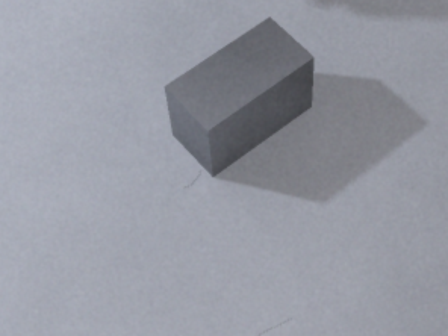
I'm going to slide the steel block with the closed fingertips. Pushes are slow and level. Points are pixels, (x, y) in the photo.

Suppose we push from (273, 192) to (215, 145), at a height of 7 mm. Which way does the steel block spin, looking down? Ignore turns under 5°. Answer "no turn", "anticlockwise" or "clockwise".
clockwise

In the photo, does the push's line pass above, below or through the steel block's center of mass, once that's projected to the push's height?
Below it

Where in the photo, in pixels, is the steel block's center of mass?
(241, 97)

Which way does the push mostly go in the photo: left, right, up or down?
left
